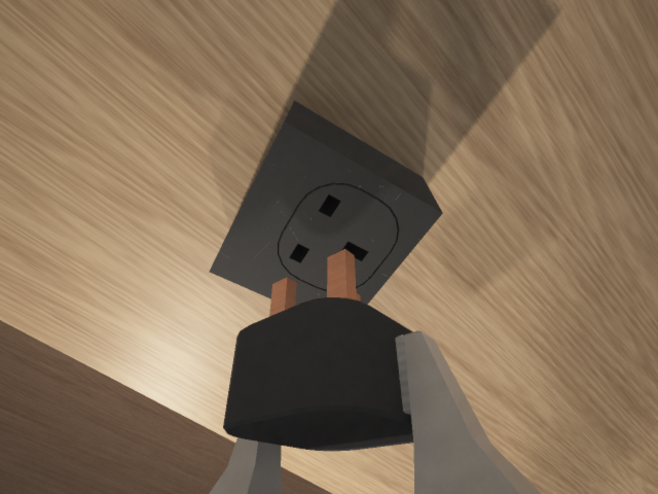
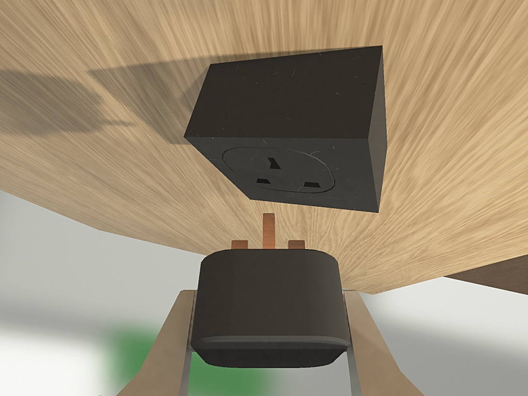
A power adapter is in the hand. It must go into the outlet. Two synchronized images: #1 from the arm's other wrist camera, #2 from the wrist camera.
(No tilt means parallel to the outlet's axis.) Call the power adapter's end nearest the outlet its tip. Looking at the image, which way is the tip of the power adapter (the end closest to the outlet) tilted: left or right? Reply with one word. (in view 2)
left
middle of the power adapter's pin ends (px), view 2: [268, 229]
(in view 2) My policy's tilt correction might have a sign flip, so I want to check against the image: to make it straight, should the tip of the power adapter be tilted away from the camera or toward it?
The tip should be tilted toward the camera.
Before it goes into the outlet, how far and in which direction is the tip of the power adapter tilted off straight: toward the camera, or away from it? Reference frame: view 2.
19° away from the camera
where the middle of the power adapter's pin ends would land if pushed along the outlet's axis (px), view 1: [332, 243]
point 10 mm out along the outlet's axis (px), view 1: [337, 257]
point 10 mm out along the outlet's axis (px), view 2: [272, 196]
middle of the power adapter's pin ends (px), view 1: [332, 282]
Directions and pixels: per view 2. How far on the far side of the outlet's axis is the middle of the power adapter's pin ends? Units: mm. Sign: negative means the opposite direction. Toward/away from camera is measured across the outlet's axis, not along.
+1
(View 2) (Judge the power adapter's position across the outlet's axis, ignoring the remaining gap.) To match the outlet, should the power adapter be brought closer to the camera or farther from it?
Closer
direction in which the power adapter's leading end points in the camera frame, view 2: [0.00, -0.81, 0.59]
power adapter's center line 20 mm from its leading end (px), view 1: [332, 344]
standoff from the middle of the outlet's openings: 23 mm
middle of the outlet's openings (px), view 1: [337, 242]
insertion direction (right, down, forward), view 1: [0.01, -0.52, 0.85]
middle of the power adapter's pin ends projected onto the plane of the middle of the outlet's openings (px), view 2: [281, 174]
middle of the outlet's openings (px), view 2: [278, 172]
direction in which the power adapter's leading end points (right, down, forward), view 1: [0.00, -0.81, 0.59]
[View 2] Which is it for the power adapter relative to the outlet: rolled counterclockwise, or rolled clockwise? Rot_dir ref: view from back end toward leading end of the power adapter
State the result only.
clockwise
